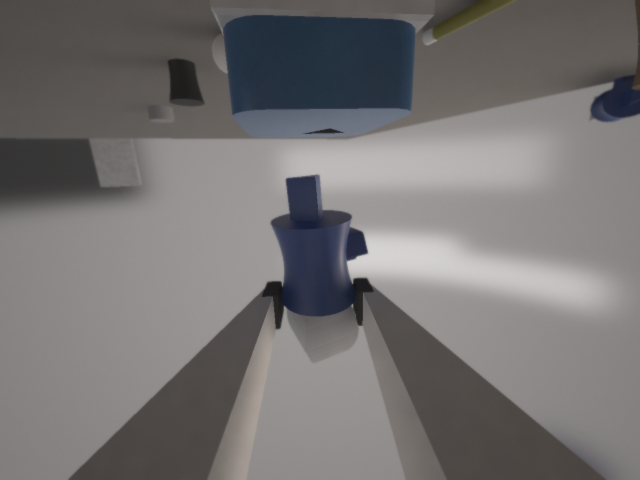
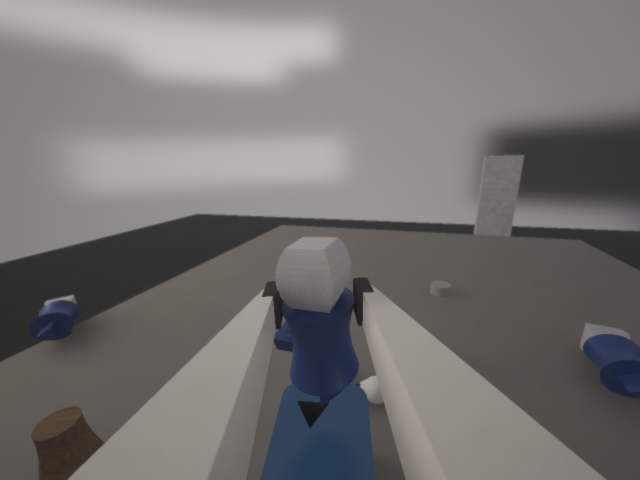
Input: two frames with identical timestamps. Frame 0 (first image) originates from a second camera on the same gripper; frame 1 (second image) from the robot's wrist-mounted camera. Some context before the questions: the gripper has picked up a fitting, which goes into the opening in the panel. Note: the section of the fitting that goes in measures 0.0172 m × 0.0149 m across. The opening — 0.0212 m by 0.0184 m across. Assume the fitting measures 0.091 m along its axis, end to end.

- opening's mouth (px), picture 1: (325, 131)
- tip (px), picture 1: (306, 176)
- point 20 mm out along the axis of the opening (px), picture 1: (326, 176)
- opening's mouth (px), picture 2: (312, 410)
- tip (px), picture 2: (327, 394)
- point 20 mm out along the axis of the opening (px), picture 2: (310, 384)
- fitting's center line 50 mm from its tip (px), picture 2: (319, 316)
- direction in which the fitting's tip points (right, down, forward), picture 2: [0.09, 0.96, 0.26]
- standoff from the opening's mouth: 19.2 mm
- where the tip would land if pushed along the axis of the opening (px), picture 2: (328, 419)
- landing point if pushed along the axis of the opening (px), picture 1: (304, 130)
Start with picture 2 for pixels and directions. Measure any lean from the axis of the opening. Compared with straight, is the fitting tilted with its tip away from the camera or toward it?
It's tilted with its tip toward the camera.
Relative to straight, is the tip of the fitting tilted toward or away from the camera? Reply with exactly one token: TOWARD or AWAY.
TOWARD
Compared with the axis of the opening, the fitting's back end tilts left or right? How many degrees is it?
left, 3 degrees
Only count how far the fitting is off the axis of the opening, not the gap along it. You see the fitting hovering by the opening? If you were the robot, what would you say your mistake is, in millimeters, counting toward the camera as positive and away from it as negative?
+7.2 mm
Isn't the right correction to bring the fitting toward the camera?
No
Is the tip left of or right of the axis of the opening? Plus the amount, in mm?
right, 9.3 mm
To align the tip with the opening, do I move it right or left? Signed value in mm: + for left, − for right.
+9.3
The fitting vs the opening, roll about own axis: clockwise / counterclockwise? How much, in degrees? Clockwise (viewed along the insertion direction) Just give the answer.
clockwise, 16 degrees
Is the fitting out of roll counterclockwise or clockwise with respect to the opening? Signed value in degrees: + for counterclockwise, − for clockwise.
-16
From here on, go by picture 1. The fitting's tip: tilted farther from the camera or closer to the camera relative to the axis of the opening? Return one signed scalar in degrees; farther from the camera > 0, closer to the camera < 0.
-2
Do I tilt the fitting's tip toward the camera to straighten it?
No.
